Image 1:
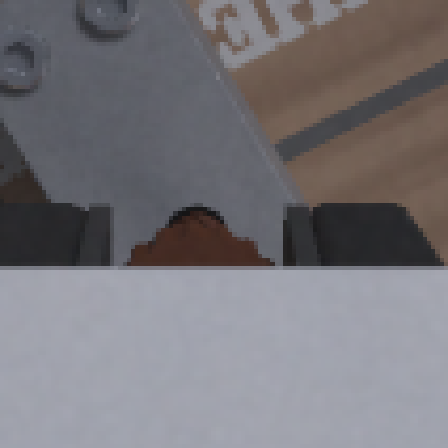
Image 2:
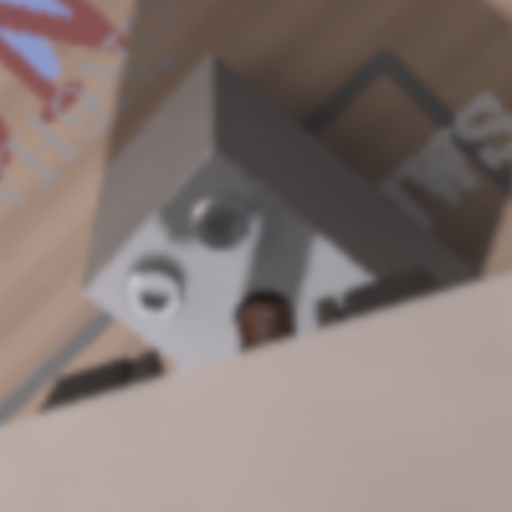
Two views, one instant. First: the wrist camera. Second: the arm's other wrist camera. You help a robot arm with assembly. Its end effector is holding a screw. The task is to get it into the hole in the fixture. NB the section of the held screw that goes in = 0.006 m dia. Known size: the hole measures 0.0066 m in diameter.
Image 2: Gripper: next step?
It's lined up and straight, so slide it straight in.

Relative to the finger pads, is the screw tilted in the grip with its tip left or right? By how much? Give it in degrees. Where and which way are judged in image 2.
Unclear from this view: probably between 20° left and 13° right. A closer look or another angle would help.
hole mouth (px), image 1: (196, 238)
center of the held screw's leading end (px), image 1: (196, 242)
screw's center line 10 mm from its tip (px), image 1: (196, 266)
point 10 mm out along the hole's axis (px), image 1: (196, 261)
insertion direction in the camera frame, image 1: [0.04, -0.14, 0.99]
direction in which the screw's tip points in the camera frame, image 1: [0.04, -0.14, 0.99]
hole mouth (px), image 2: (265, 317)
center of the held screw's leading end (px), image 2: (265, 325)
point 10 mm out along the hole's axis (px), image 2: (269, 365)
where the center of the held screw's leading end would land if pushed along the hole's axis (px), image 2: (265, 317)
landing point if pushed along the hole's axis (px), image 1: (196, 238)
